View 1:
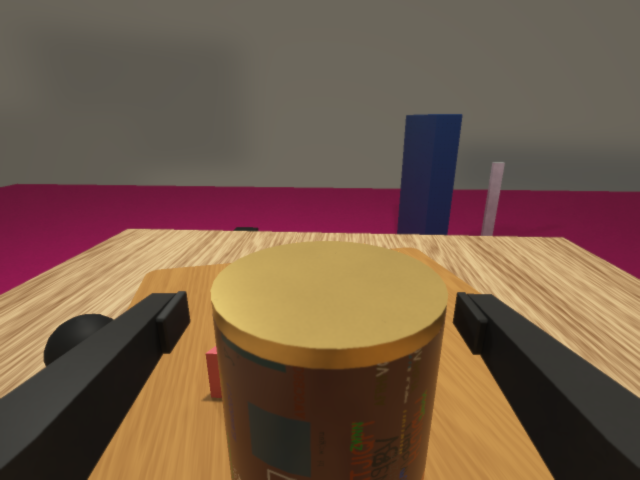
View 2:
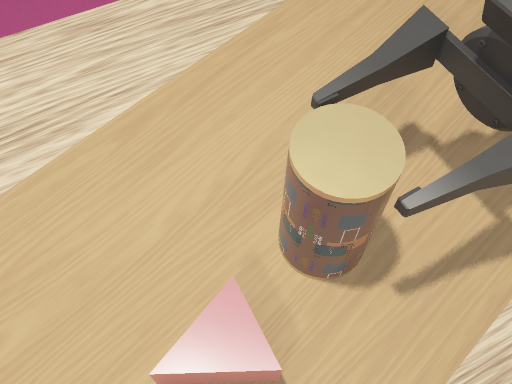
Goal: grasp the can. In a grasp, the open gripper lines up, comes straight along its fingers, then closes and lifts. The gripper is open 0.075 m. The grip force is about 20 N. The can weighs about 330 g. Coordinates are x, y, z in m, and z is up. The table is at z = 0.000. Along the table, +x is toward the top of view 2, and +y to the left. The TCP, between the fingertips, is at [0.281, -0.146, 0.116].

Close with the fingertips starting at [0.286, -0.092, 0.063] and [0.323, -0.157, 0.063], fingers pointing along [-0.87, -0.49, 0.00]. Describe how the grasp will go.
It slips out as the fingers close.
